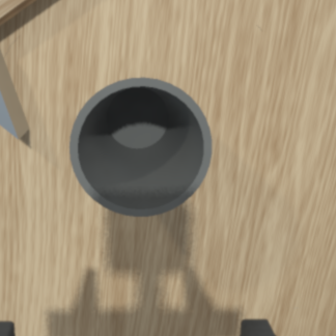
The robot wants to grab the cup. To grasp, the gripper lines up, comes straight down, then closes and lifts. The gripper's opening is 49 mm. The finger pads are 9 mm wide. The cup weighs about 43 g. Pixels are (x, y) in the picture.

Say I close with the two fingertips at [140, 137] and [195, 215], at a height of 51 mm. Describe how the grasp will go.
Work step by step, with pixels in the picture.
Way in: clear.
The fingers overlap it by 29 mm from their tips.
Width at the pads: 7 mm
Once gripped, the pads press on it about 5° from head-on.
Weight: about 43 g
Center of mass: [138, 130], 27 mm horizontally from the middle of where it's gripped
The pads can hold that.
Answer: It's held firmly, and lifts cleanly.
